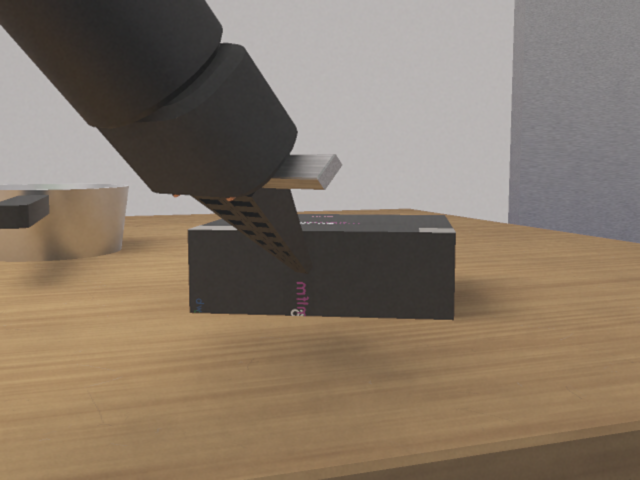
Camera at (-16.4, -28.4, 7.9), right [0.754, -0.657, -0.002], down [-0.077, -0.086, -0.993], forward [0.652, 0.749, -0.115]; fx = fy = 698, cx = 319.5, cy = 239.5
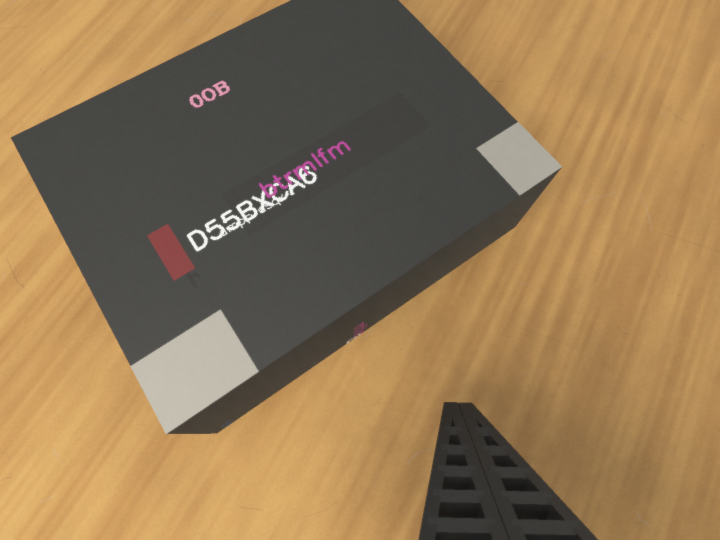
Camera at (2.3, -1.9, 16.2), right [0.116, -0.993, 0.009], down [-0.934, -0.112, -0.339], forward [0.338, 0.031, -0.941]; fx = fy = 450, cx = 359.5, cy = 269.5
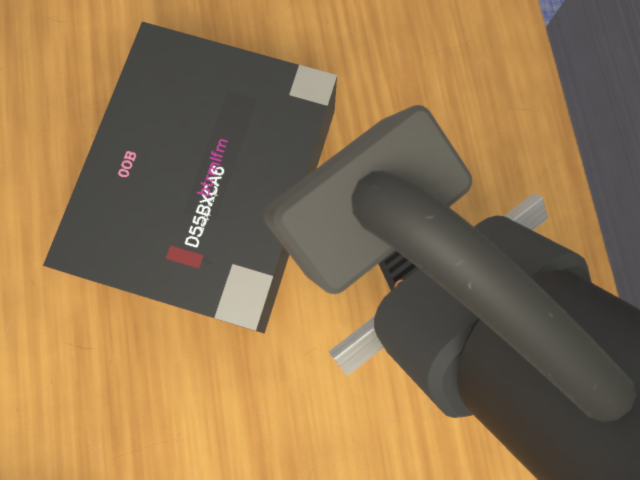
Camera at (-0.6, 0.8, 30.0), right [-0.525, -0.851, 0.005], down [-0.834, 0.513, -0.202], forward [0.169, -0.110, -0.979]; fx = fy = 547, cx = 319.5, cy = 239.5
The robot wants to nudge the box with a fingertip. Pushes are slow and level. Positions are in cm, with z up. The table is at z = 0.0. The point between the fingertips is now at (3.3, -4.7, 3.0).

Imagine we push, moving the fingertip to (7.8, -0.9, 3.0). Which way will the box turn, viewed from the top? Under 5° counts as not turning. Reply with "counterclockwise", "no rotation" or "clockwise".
no rotation

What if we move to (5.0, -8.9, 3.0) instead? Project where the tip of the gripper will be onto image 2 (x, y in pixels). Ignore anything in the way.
(603, 364)

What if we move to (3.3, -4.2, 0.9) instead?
(430, 409)
